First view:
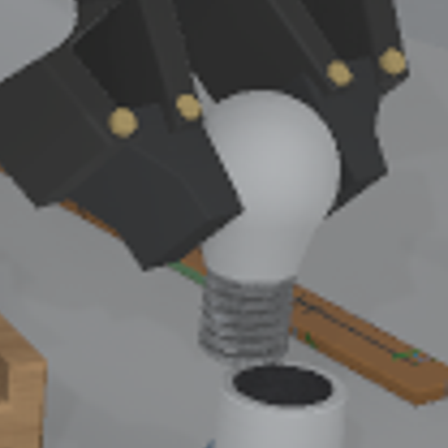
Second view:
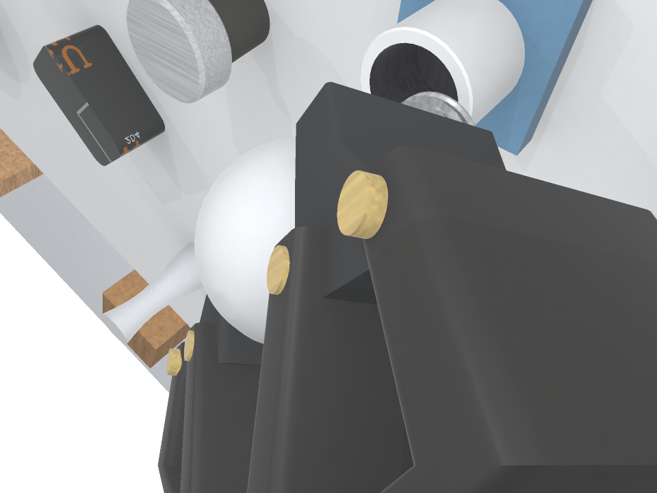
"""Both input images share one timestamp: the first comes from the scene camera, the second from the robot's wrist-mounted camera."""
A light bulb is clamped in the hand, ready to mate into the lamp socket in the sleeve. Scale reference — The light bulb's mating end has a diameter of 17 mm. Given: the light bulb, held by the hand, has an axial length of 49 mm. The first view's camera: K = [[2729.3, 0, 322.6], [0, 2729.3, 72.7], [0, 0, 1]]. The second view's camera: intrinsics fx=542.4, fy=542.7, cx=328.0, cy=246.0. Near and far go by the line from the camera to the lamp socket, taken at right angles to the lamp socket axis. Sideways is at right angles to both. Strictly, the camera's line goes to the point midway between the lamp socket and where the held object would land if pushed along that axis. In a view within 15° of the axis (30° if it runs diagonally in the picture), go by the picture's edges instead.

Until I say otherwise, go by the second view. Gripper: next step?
Tilt the light bulb's rear end 2.0 deg toward the bottom of the picture, pivoting on its leading end. Move the light bulb 8.5 mm toward the top of the picture and 2.9 mm to the far side. Then slide it straight in.
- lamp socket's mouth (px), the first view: (283,385)
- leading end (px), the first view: (243,348)
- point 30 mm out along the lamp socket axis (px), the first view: (297,231)
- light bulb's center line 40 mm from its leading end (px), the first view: (262,145)
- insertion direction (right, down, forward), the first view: [-0.09, 0.95, 0.30]
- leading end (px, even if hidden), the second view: (437,136)
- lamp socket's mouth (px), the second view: (411,94)
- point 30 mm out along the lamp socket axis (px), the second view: (304,176)
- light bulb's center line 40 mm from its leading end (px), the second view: (278,263)
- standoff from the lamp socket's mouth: 4.8 mm
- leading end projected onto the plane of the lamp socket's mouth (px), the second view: (451,124)
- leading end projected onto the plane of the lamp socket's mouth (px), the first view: (241,372)
